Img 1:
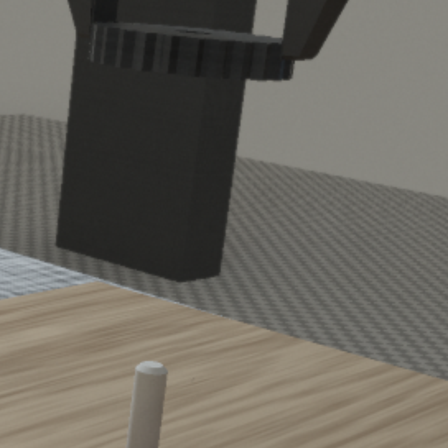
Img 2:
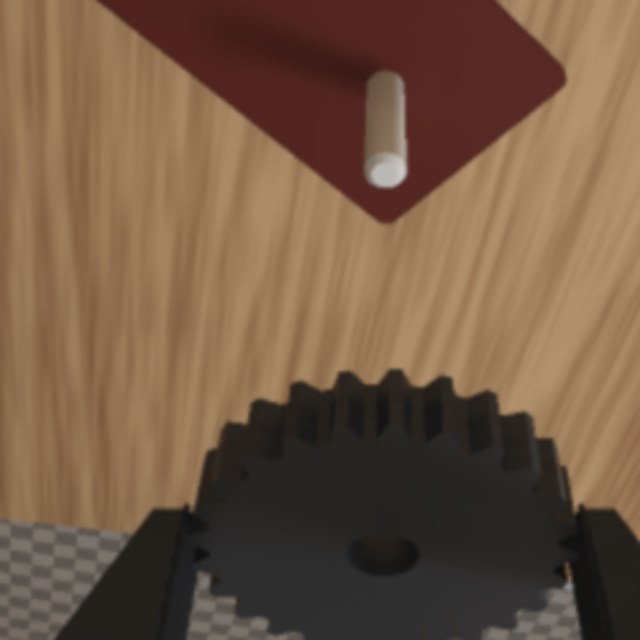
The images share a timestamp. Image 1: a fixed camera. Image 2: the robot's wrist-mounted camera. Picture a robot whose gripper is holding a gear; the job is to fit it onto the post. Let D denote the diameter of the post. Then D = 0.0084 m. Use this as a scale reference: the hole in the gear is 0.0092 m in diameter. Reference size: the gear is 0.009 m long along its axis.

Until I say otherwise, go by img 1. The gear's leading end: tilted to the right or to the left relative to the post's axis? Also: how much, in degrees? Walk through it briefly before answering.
Leading end at [189, 68]
10 mm back along its center line: [194, 26]
If it were straight, that would be at [194, 26]
The difference has a component of 0.4 px to the right
At about 4.2 px/mm, that's 0.4 / 4.2 = 0.1 mm
Its tail end leans asin(0.1 / 10) = 1° that way, so its leading end points to the left
Answer: left, 1°
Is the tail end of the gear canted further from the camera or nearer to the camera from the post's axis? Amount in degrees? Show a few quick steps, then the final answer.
If it were straight, the gear would be seen about 86° from end-on
It's seen about 86° from end-on
Its tail end leans 86 - 86 = 0°
Answer: 0°
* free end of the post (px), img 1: [152, 364]
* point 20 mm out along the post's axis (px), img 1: [161, 289]
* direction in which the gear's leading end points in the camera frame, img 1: [-0.08, 0.96, 0.28]
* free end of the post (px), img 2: [385, 174]
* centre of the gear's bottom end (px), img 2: [384, 497]
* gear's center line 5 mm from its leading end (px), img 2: [383, 530]
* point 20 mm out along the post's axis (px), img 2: [384, 236]
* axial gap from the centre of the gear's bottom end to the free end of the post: 75.9 mm
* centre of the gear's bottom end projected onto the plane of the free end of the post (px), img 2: [385, 175]
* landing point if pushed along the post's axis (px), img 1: [152, 364]
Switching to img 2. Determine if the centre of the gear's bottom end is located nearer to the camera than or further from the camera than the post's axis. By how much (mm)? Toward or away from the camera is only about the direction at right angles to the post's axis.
further, 0.3 mm
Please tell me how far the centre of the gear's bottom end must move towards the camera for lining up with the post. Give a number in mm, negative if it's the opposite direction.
+0.3
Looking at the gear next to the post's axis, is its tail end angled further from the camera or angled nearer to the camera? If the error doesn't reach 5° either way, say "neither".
neither
